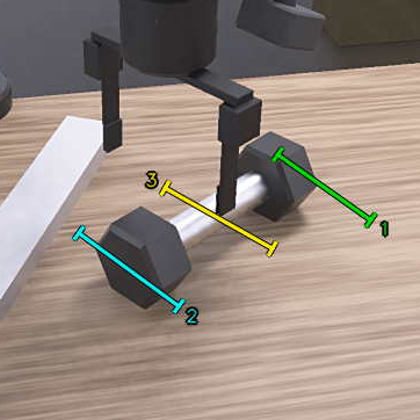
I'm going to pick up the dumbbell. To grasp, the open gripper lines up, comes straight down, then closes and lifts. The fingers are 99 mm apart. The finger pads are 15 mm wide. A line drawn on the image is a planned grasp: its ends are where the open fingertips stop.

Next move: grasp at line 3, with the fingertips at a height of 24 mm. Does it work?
Yes.
